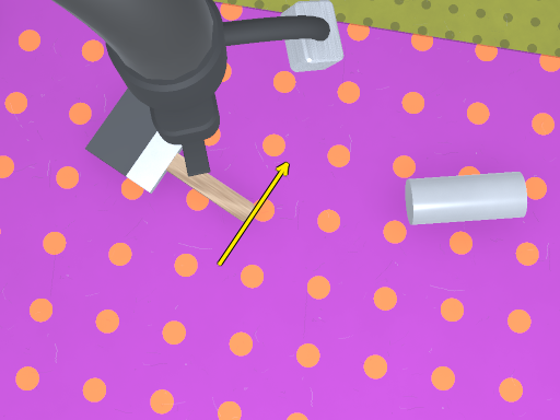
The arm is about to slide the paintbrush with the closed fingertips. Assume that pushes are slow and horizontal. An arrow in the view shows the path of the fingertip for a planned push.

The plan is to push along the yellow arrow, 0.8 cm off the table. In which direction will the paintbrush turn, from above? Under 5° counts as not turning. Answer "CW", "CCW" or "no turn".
CCW
